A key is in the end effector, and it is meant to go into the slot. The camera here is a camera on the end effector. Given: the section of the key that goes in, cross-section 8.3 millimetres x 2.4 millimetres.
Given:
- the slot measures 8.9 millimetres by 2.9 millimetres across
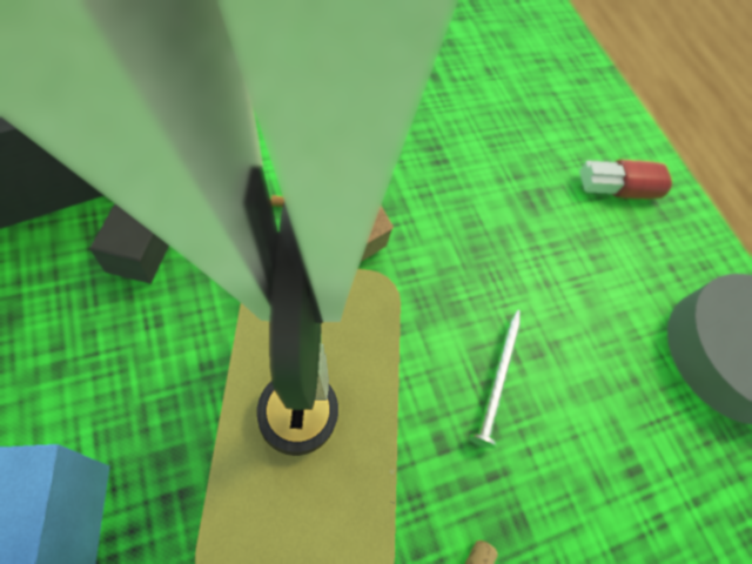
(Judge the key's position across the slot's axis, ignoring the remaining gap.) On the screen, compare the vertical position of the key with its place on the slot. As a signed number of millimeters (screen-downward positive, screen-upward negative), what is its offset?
-3.0 mm

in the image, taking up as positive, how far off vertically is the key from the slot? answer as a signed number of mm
+3.0 mm

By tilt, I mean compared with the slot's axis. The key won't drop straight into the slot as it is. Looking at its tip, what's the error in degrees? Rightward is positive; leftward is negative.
+8°

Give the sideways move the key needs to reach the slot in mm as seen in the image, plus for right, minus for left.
-4.8 mm

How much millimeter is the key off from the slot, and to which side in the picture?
4.8 mm to the right

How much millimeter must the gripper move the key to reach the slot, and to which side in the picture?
4.8 mm to the left
